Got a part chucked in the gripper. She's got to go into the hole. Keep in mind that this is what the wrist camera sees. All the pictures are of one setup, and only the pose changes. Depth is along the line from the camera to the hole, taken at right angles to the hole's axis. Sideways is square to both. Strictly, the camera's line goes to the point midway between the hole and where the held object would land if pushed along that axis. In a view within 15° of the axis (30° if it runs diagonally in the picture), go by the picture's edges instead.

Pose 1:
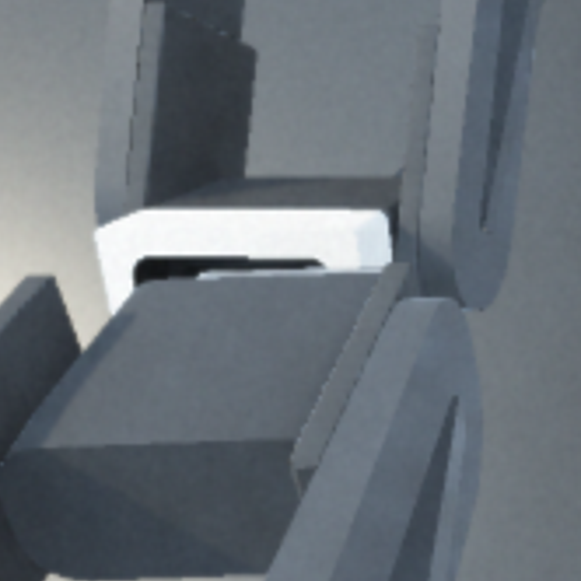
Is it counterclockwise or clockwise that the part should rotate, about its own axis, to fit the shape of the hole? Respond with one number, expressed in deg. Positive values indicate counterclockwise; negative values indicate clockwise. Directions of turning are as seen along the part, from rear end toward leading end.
0
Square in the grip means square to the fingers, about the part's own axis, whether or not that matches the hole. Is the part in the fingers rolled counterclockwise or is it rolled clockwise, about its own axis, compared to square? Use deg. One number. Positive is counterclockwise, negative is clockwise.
0

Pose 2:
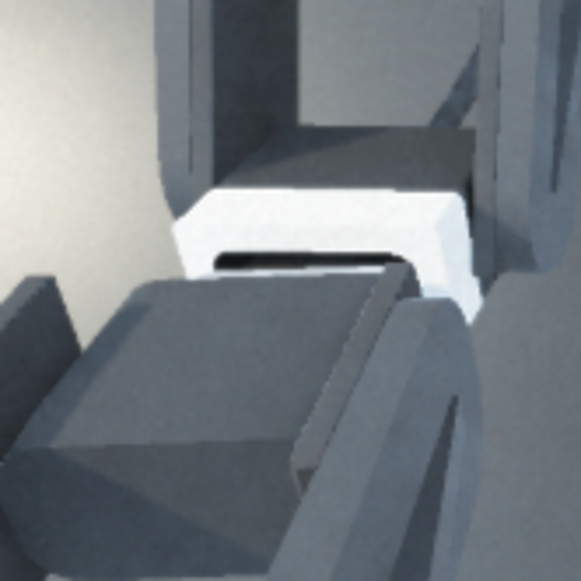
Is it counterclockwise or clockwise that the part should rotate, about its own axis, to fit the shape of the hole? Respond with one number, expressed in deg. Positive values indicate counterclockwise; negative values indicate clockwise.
0
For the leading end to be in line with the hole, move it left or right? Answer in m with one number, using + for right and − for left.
0.000
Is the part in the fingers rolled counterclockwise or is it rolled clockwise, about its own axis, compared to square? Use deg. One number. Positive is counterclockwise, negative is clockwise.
0

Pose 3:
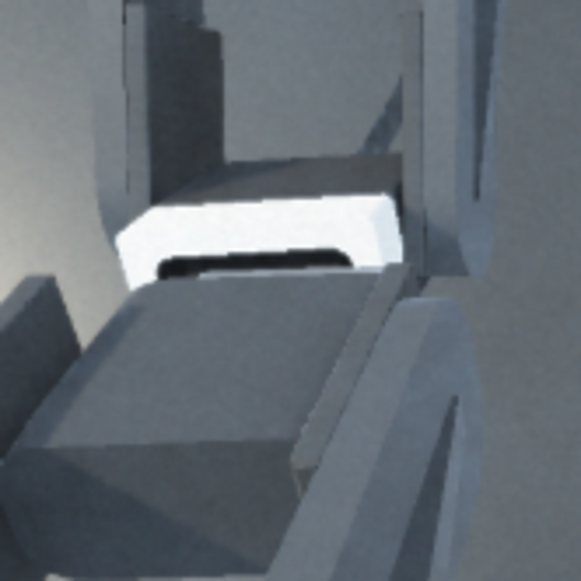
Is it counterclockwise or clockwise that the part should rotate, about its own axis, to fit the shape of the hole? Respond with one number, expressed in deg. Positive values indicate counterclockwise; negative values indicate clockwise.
+2
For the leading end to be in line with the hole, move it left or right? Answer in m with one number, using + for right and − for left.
-0.008
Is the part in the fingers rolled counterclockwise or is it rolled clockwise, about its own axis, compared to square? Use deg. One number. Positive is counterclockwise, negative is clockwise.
0

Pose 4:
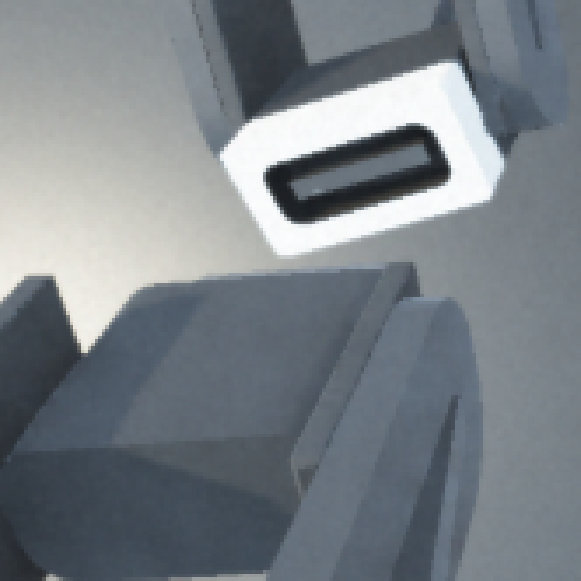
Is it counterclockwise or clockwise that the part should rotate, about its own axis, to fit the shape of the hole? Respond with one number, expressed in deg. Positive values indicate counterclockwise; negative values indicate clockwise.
+13
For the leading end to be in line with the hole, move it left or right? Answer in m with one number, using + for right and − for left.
-0.002
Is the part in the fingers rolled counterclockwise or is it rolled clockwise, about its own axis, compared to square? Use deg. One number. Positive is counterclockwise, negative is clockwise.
+2

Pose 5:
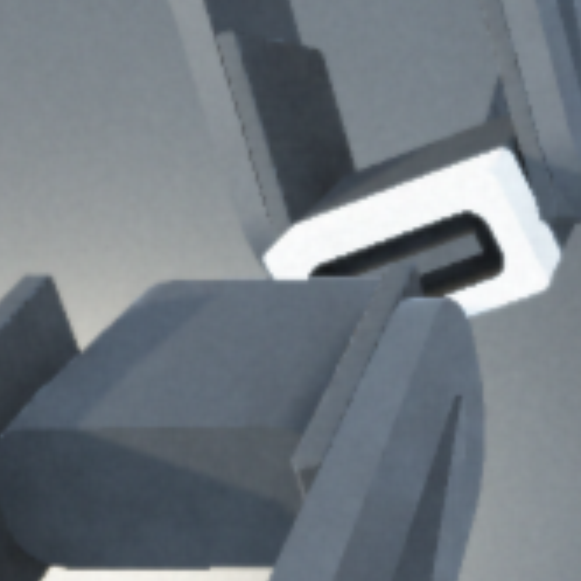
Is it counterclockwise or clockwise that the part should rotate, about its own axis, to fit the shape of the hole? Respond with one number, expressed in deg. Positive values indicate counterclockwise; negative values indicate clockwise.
+19
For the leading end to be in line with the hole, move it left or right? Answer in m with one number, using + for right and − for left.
+0.006
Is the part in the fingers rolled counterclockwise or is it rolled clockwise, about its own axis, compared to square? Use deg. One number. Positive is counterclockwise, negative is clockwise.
0

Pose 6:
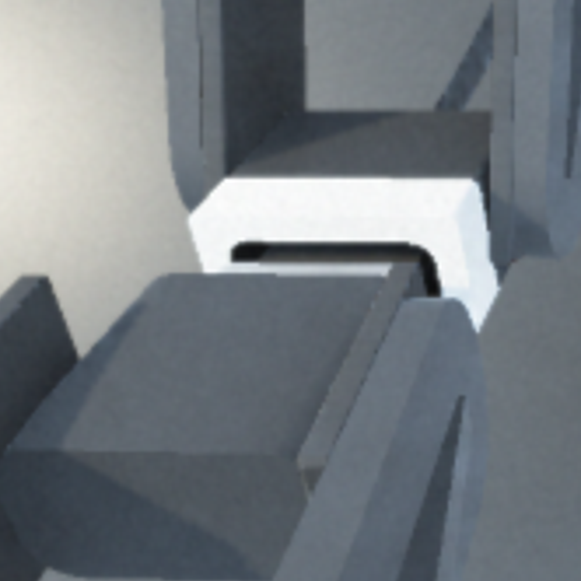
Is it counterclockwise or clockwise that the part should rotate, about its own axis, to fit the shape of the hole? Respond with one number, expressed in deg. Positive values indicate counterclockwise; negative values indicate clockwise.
0
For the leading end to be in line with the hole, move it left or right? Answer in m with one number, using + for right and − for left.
0.000
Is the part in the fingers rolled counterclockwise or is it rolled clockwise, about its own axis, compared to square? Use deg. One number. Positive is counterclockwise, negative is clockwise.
0
